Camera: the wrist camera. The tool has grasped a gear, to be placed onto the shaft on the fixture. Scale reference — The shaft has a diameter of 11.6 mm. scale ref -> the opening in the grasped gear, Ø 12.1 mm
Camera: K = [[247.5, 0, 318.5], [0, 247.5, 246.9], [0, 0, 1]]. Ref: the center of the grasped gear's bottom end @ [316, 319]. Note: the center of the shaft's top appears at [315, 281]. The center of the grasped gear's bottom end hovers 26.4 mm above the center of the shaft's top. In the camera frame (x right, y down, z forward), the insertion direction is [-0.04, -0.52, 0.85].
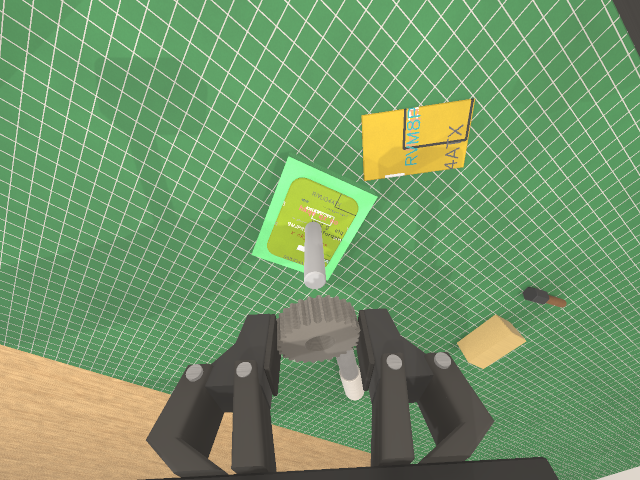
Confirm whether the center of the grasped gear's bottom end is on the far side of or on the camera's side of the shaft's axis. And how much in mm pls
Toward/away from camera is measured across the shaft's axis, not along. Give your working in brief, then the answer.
Leading end at [316, 319], shaft at [315, 281]
Gap along the axis ≈ 26.4 mm
Pushed straight on, it lands at [314, 279]
Its miss has a component of 2.1 px towards the camera
Scale that way ≈ 1.53 px/mm
Offset = 2.1 / 1.53 = 1.4 mm
Final answer: camera's side, 1.4 mm
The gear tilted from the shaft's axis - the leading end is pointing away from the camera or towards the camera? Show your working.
If it were straight, the gear would be seen about 48° from end-on
It's seen about 59° from end-on
Its back end leans 59 - 48 = 11° away from the camera, so its leading end points towards the camera
Final answer: towards
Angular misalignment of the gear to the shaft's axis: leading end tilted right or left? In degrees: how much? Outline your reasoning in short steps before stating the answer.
Leading end at [316, 319]
10 mm back along its center line: [319, 341]
If it were straight, that would be at [316, 339]
The difference has a component of 2.9 px right
At about 2.59 px/mm, that's 2.9 / 2.59 = 1.1 mm
Its back end leans asin(1.1 / 10) = 6° that way, so its leading end points left
Final answer: left, 6°
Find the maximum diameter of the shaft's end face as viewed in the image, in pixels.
20 px
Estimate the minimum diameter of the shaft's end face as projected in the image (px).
15 px
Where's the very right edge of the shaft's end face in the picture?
[324, 281]
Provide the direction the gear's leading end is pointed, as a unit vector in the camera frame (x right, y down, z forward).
[-0.15, -0.66, 0.73]
